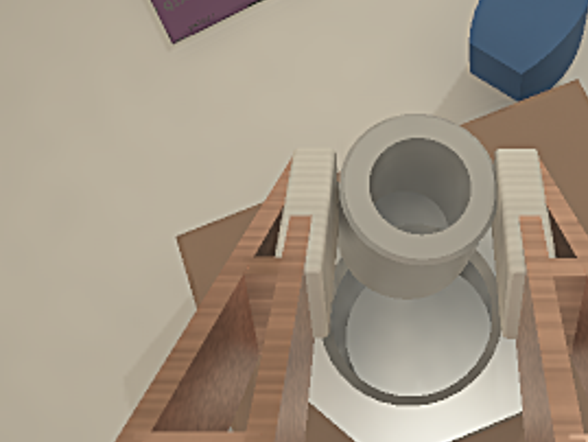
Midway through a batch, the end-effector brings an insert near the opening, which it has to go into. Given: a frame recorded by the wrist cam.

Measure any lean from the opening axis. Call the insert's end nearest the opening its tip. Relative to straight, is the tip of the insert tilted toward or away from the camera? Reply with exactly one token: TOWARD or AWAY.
AWAY
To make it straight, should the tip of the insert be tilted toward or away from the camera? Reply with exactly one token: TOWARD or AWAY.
TOWARD
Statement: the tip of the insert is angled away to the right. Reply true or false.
false
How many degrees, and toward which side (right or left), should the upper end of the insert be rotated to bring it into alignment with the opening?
9° to the left
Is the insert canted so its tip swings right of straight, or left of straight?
Left
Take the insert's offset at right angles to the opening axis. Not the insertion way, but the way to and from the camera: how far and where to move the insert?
13.7 mm closer to the camera
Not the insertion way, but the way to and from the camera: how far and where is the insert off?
13.7 mm too far from the camera
